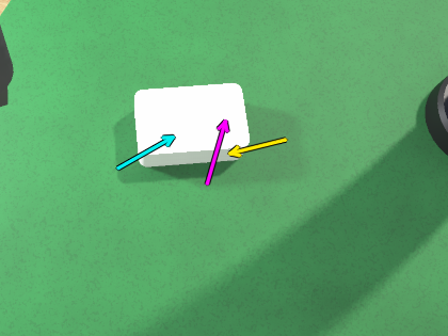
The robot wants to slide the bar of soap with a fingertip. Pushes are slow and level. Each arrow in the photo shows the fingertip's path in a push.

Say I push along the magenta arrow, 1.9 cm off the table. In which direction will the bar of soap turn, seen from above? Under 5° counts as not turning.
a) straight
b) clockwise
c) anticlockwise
c

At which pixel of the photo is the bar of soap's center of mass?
[189, 125]

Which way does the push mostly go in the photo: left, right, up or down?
up

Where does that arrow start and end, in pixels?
From [207, 183] to [225, 121]
